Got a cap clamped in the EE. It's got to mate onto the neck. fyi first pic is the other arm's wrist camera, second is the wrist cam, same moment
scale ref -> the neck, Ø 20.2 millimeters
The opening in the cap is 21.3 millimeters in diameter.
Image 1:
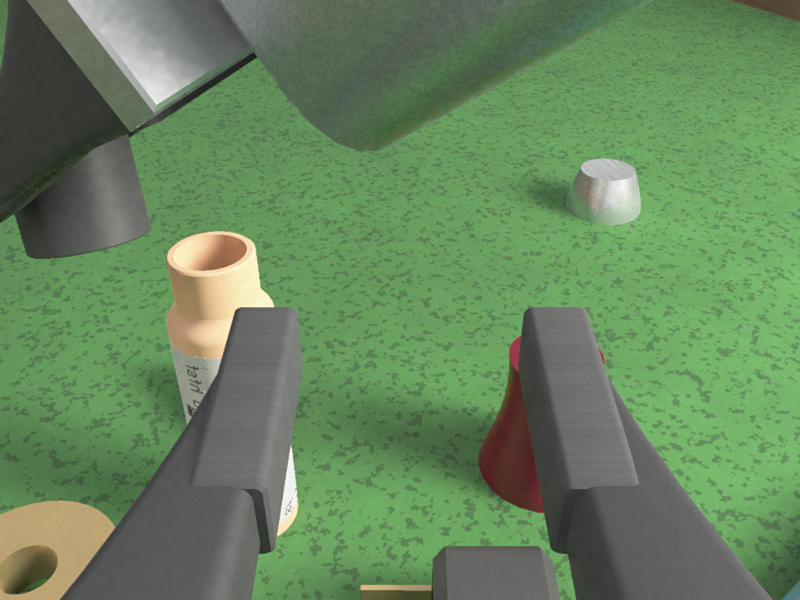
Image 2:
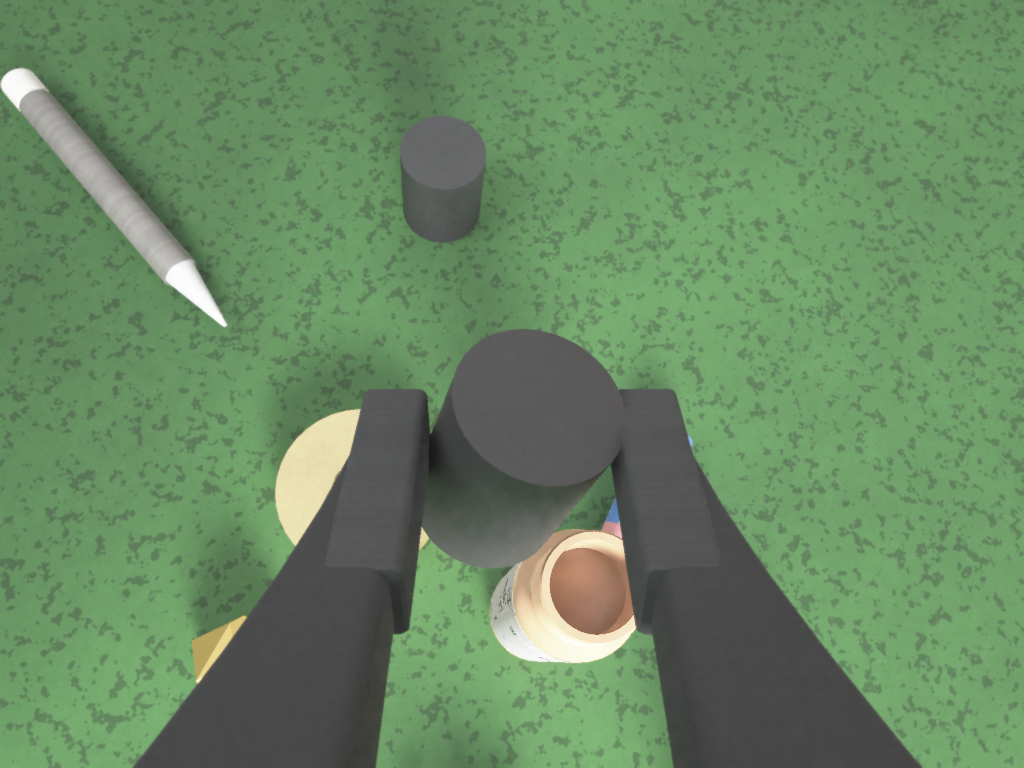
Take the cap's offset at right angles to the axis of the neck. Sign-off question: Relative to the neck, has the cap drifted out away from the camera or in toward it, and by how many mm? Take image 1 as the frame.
In toward the camera, 4 mm
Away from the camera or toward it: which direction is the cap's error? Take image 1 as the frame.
Toward the camera.
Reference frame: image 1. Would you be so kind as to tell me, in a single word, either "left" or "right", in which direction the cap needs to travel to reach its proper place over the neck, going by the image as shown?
right
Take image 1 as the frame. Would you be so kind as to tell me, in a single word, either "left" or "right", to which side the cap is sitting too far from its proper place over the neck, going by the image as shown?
left
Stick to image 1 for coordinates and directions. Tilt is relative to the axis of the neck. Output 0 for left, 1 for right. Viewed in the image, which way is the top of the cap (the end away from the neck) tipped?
0
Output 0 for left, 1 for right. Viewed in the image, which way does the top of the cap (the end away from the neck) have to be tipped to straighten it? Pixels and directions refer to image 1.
1
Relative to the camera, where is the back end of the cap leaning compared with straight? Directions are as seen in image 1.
Away from the camera
